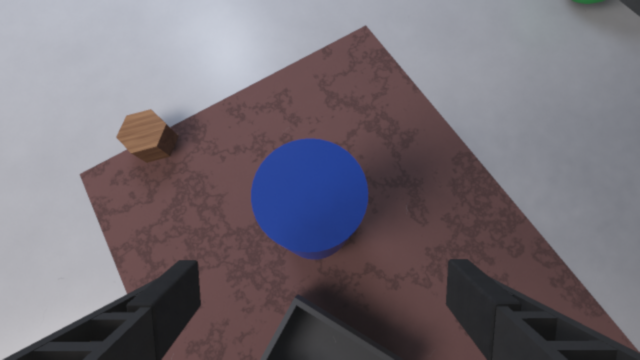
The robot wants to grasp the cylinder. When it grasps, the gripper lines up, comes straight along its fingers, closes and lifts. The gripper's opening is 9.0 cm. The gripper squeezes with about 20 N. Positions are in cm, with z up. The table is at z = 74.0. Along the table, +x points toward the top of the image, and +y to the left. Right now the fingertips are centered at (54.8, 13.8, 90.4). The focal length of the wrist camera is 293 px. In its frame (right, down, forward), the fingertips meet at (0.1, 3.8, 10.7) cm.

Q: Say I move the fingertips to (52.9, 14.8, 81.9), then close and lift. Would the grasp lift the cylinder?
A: No

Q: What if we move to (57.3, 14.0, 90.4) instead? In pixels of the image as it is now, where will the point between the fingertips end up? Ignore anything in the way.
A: (317, 212)
